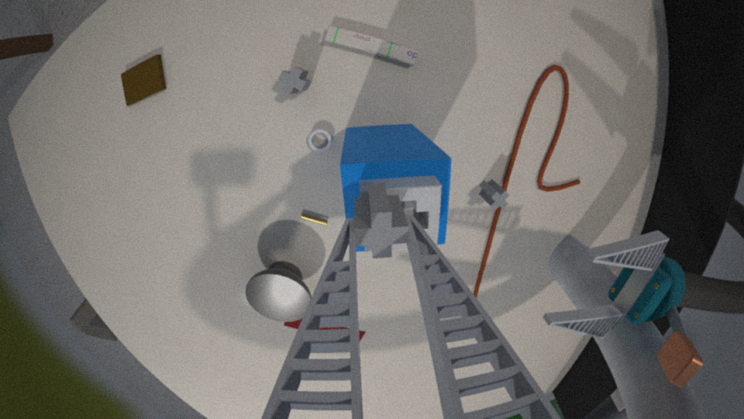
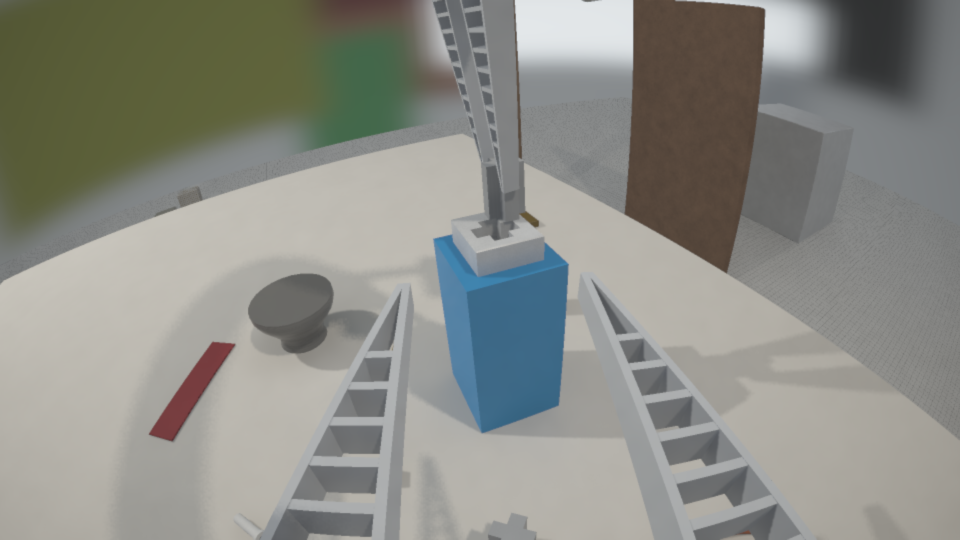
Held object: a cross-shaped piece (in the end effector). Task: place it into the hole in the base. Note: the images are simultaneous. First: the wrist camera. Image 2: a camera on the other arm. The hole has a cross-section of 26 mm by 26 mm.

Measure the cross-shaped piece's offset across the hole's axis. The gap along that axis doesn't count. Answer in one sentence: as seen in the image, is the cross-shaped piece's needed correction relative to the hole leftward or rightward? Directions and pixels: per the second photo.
Its needed correction is leftward.
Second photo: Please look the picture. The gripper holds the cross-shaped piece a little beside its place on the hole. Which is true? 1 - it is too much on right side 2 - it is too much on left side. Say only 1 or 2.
1
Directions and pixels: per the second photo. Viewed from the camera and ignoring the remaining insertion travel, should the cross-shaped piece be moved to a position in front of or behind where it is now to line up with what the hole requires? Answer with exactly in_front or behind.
in_front
